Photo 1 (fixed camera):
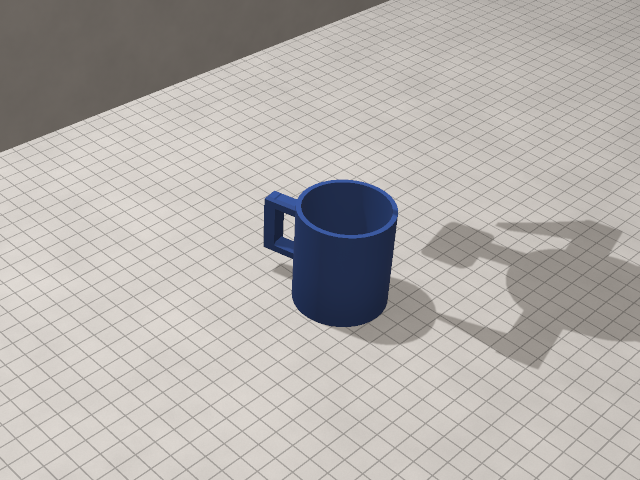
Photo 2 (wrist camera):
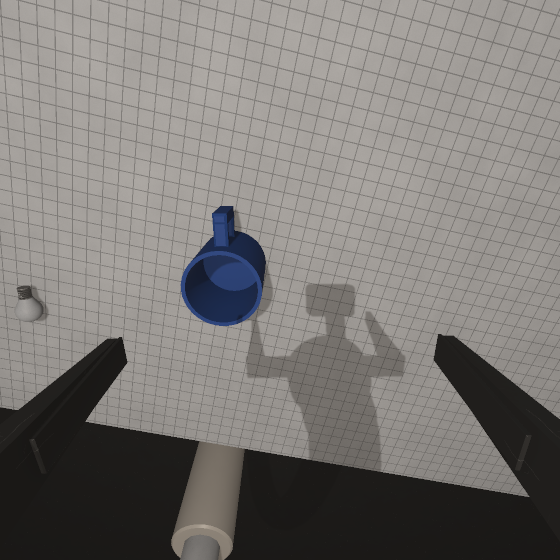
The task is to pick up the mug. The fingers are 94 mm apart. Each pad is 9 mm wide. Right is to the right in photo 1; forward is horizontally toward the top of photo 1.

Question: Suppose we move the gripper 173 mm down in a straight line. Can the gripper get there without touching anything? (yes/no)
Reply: yes
